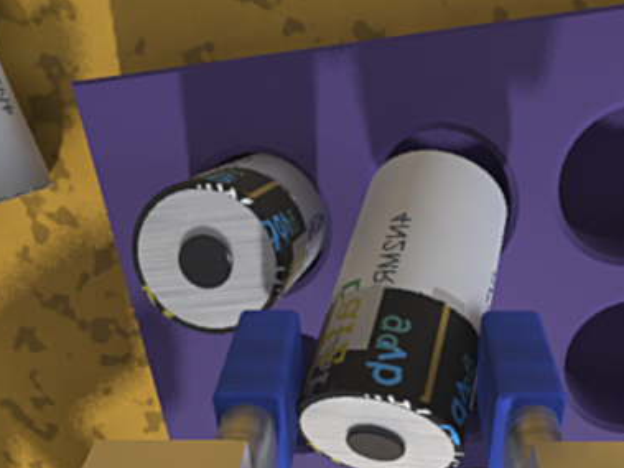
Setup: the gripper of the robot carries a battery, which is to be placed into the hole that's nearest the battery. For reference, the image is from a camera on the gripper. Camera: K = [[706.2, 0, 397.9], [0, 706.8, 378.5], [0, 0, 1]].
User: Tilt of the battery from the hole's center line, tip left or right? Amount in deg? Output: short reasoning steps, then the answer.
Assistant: Tip at [436, 206]
50 mm back along its center line: [376, 440]
If it were straight, that would be at [418, 276]
The difference has a component of 48.0 px left
At about 7.37 px/mm, that's 48.0 / 7.37 = 6.5 mm
Its rear end leans asin(6.5 / 50) = 7° that way, so its tip points right
Answer: right, 7 degrees

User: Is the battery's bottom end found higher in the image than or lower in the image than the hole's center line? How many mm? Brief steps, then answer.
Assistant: Tip at [436, 206], hole at [439, 206]
Gap along the axis ≈ 8.1 mm
Pushed straight in, it lands at [438, 199]
Its miss has a component of 6.8 px up in the image
Scale that way ≈ 5.17 px/mm
Offset = 6.8 / 5.17 = 1.3 mm
Answer: higher, 1.3 mm

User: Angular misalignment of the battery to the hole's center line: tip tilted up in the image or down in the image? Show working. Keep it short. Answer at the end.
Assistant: Tip at [436, 206]
50 mm back along its center line: [376, 440]
If it were straight, that would be at [418, 276]
The difference has a component of 187.8 px down in the image
At about 6.85 px/mm, that's 187.8 / 6.85 = 27.4 mm
Its rear end leans asin(27.4 / 50) = 33° that way, so its tip points up in the image
Answer: up

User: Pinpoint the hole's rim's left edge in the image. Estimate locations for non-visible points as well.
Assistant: [367, 205]

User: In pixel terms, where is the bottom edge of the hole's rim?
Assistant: [437, 277]

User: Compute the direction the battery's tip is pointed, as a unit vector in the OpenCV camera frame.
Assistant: [0.21, -0.82, 0.53]

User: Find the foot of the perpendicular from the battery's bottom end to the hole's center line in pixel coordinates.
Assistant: [437, 213]
